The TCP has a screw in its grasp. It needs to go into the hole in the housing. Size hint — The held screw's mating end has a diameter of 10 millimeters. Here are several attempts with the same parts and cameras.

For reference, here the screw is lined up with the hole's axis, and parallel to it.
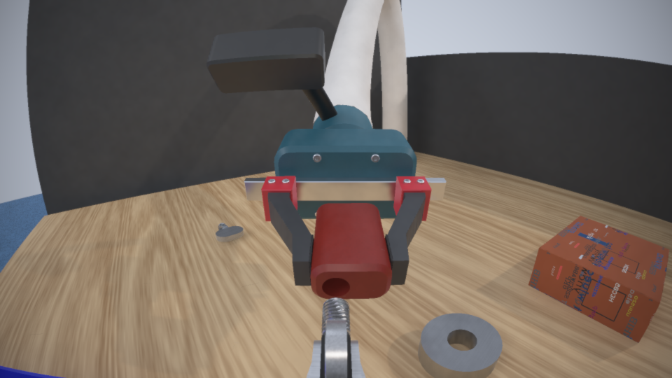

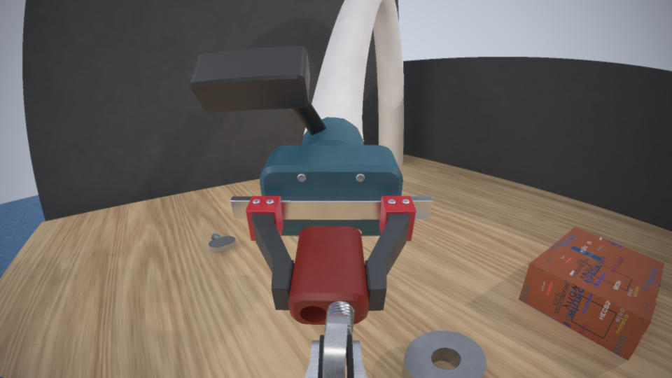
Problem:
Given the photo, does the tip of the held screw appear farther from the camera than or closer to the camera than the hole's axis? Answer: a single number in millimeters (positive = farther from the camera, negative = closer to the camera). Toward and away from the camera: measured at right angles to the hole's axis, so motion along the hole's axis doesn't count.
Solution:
-7.4

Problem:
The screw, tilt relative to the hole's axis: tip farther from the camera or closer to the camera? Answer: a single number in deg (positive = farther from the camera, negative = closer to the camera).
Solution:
10.0
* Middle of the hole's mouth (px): (313, 314)

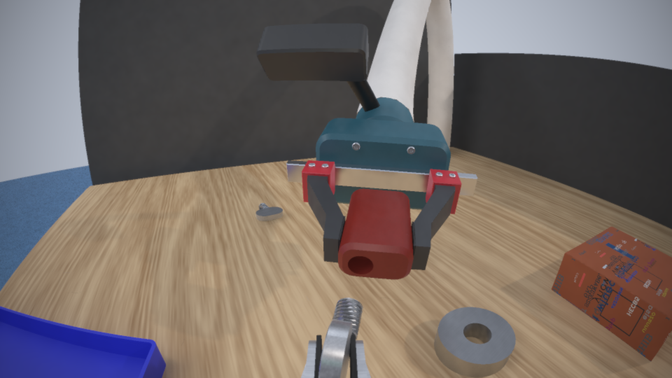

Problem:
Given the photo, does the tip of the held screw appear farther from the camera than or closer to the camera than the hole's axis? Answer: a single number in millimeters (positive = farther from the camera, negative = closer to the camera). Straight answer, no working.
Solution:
-1.3

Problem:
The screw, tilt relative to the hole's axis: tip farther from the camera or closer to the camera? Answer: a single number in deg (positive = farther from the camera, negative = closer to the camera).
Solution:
-0.2
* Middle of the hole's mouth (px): (360, 265)

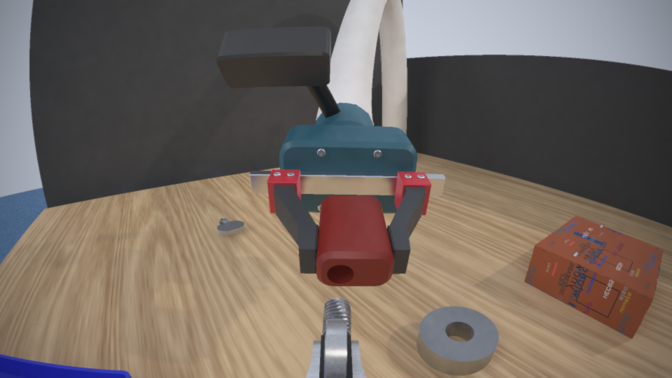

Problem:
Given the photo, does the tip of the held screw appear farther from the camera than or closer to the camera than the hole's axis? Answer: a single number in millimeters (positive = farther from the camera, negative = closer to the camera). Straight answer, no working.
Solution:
0.6

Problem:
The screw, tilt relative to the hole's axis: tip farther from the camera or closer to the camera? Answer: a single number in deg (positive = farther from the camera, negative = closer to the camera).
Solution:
0.5
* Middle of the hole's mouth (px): (340, 274)

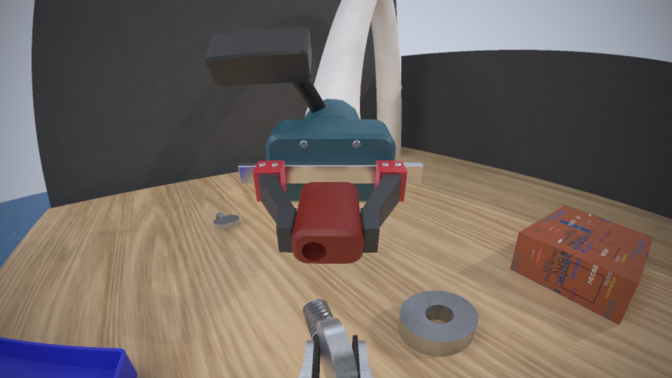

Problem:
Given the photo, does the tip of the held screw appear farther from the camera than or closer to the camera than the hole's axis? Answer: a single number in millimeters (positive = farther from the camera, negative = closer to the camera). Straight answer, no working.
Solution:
0.9
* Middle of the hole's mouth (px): (313, 251)

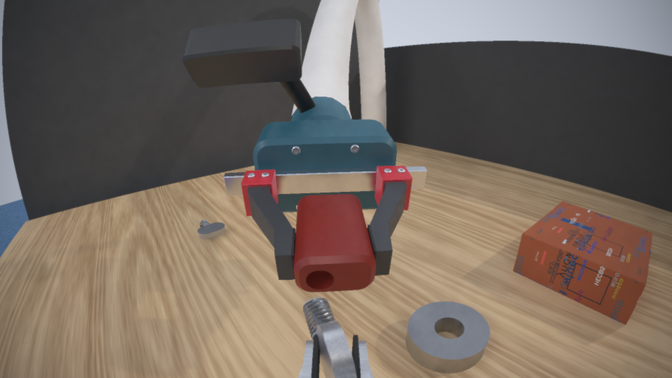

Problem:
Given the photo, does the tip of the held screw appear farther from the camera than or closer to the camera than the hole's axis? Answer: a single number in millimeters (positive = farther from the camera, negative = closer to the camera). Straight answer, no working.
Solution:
1.2

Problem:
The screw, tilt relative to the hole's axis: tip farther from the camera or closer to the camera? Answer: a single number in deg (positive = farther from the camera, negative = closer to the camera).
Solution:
-4.5
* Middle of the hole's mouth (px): (319, 280)

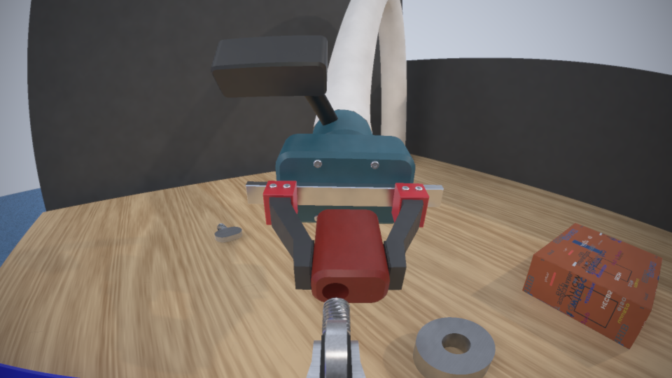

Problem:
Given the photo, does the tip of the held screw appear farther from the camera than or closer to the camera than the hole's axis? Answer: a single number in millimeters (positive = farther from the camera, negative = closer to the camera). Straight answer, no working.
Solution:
-4.6

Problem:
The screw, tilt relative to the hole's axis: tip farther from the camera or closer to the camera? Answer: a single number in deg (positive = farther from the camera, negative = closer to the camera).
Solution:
0.2
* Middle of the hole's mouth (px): (335, 292)

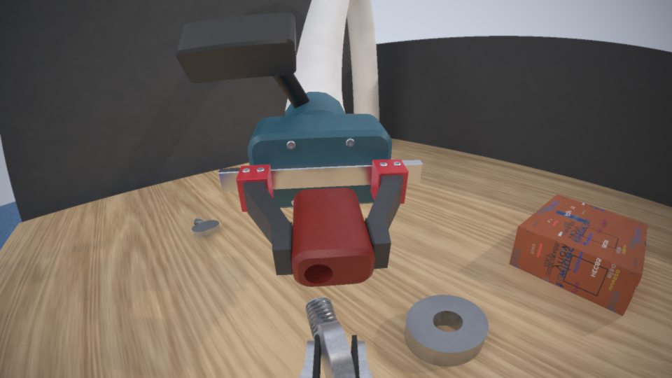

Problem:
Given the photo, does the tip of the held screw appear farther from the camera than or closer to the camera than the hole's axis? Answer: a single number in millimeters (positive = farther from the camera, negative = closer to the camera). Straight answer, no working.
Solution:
4.0

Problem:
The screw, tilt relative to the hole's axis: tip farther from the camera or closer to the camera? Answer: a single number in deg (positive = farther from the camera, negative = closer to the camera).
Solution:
-3.4
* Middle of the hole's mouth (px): (318, 274)
